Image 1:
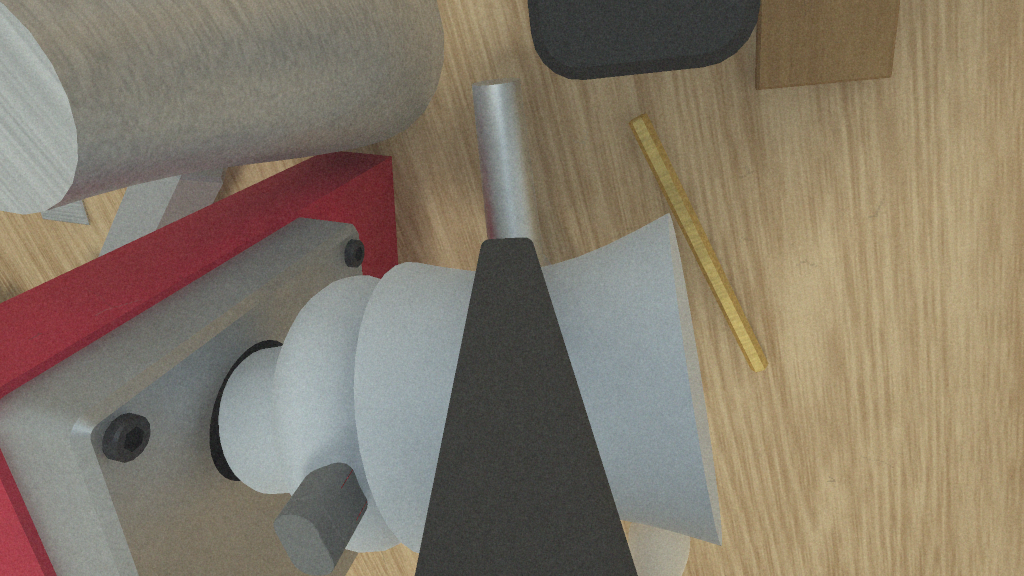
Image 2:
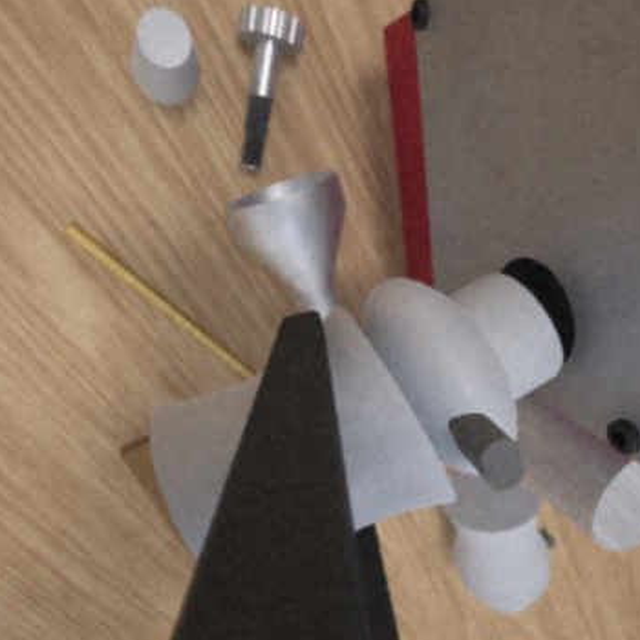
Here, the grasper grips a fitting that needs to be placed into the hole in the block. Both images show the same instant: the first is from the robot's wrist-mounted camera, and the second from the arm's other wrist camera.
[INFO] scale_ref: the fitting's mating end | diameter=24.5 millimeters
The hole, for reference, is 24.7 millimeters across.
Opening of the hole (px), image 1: [258, 409]
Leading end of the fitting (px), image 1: [269, 419]
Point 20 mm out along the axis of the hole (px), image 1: [362, 430]
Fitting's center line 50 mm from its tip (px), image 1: [548, 388]
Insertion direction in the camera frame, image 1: [-0.97, -0.14, 0.22]
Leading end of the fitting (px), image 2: [521, 323]
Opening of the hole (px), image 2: [530, 315]
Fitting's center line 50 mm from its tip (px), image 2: [310, 447]
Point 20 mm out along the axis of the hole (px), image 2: [445, 340]
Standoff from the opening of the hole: 3.7 mm
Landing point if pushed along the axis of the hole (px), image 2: [536, 318]
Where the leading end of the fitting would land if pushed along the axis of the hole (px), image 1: [251, 415]
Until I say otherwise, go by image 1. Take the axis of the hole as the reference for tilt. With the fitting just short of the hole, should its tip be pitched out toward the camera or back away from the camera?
Out toward the camera
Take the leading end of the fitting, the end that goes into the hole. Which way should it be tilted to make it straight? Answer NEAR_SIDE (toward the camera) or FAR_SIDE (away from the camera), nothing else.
NEAR_SIDE
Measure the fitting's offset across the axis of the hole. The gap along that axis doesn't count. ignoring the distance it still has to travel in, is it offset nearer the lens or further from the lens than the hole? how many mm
nearer the lens, 1.6 mm
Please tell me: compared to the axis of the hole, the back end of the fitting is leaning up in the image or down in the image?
Up
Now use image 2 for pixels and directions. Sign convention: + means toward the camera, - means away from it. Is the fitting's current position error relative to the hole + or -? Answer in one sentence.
The error is +.
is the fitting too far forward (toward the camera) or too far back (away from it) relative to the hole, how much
too far forward, 1.8 mm
